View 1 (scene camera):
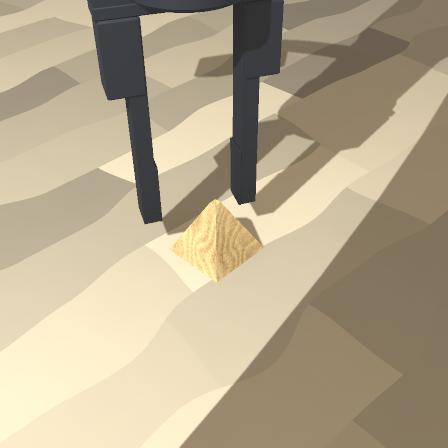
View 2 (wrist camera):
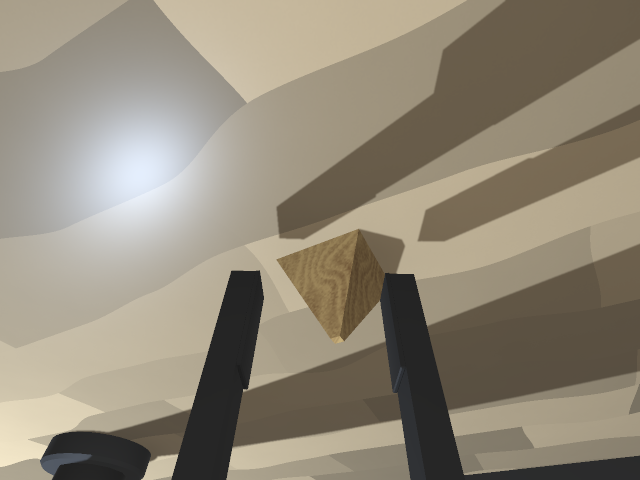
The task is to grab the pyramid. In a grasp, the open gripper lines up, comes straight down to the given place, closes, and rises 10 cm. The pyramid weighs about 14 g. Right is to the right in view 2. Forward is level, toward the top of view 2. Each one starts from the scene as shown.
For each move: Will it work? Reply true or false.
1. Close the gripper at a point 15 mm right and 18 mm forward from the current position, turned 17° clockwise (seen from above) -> false
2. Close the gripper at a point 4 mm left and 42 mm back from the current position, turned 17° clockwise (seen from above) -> false
